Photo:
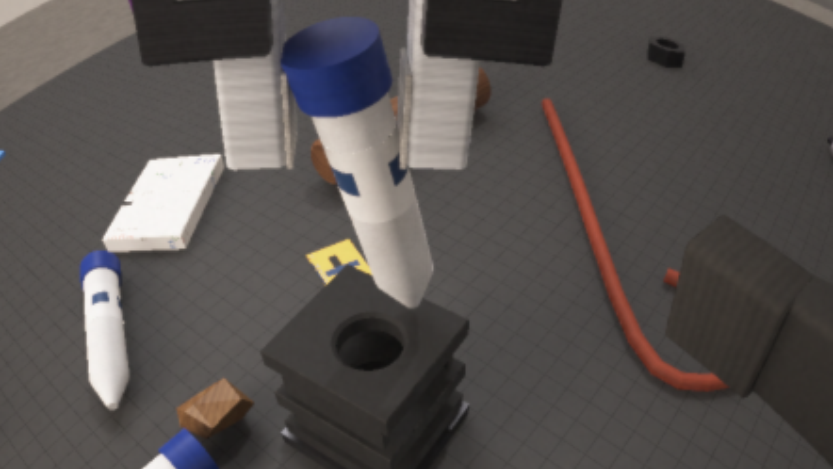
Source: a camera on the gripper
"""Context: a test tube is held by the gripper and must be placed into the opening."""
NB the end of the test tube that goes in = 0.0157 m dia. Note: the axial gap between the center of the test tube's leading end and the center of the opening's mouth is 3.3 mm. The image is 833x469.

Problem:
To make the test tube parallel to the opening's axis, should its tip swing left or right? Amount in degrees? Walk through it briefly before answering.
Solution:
Tip at (412, 302)
50 mm back along its center line: (370, 167)
If it were straight, that would be at (406, 149)
The difference has a component of 37.3 px left
At about 4.63 px/mm, that's 37.3 / 4.63 = 8.1 mm
Its top leans asin(8.1 / 50) = 9° that way, so its tip points right
So: left, 9°
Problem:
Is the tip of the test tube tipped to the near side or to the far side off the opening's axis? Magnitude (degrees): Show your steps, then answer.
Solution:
If it were straight, the test tube would be seen about 43° from end-on
It's seen about 38° from end-on
Its top leans 43 - 38 = 5° to the near side, so its tip points to the far side
So: far side, 5°
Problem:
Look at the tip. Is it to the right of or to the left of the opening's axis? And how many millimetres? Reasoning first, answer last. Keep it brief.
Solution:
Tip at (412, 302), opening at (369, 340)
Gap along the axis ≈ 3.3 mm
Pushed straight in, it lands at (413, 310)
Its miss has a component of 45.6 px right
Scale that way ≈ 3.63 px/mm
Offset = 45.6 / 3.63 = 12.6 mm
So: right, 12.6 mm
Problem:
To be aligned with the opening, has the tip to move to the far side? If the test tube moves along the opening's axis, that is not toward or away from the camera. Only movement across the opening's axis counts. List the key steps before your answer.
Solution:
Tip at (412, 302), opening at (369, 340)
Gap along the axis ≈ 3.3 mm
Pushed straight in, it lands at (413, 310)
Its miss has a component of 26.9 px to the far side
Scale that way ≈ 2.73 px/mm
Offset = 26.9 / 2.73 = 9.9 mm
So: no
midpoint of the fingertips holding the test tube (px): (346, 150)
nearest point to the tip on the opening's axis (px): (368, 332)
